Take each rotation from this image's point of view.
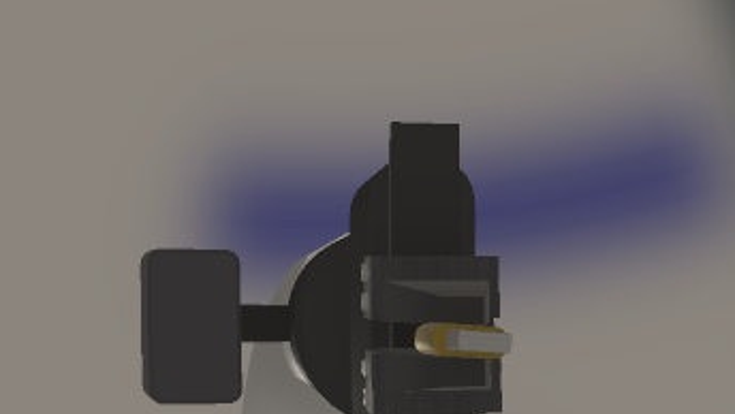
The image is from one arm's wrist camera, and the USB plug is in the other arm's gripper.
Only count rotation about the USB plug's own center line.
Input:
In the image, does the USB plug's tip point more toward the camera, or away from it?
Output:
toward

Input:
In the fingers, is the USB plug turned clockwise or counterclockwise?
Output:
clockwise
